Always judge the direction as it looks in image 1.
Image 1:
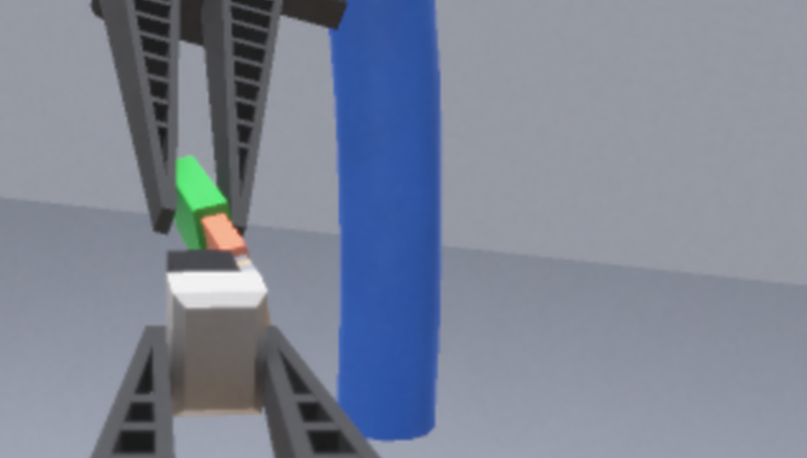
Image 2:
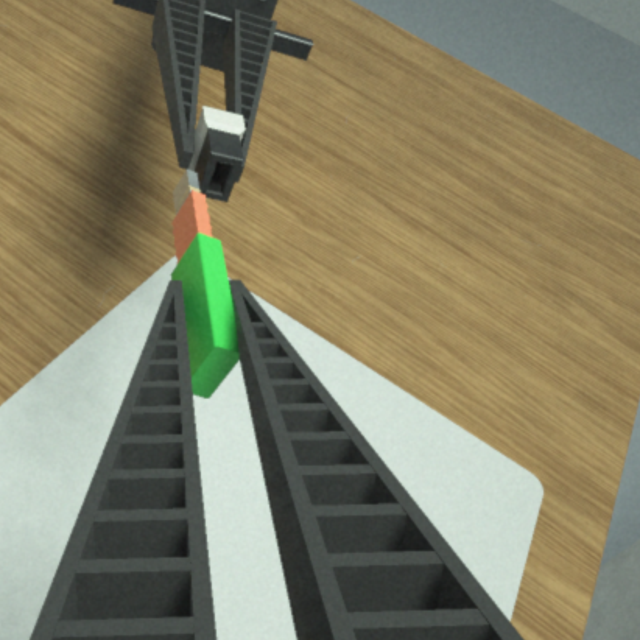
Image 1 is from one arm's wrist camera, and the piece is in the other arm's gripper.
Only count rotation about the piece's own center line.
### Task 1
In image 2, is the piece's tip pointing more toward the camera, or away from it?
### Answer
Away
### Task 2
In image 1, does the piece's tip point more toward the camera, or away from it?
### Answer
Toward
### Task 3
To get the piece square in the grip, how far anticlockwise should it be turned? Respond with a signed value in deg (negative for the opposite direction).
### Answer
-27
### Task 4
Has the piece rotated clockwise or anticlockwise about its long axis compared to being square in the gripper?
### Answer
Anticlockwise
